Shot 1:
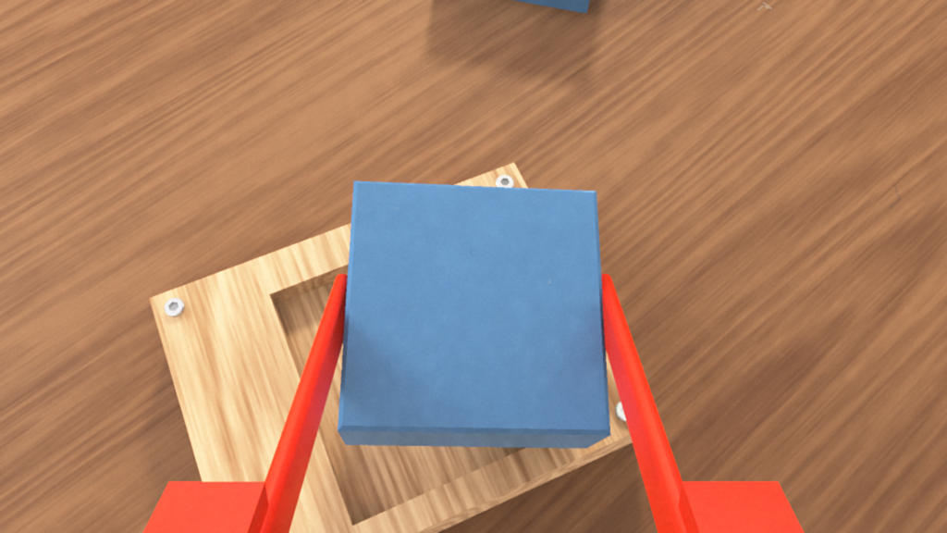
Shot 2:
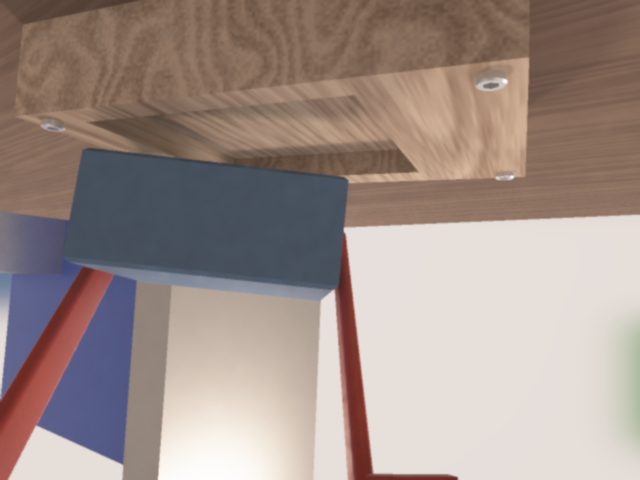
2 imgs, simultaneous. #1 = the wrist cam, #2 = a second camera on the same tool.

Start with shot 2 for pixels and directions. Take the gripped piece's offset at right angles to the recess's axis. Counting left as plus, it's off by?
10.1 mm
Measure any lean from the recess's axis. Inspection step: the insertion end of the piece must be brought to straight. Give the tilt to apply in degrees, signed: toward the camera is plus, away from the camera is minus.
4°
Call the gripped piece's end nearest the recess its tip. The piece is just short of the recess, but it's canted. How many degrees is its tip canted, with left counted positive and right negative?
-4°
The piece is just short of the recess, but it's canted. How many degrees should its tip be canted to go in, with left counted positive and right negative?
+4°
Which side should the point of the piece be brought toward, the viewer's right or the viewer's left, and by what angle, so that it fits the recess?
The viewer's left, 4°
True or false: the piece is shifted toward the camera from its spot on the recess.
False
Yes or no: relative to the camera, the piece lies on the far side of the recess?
Yes
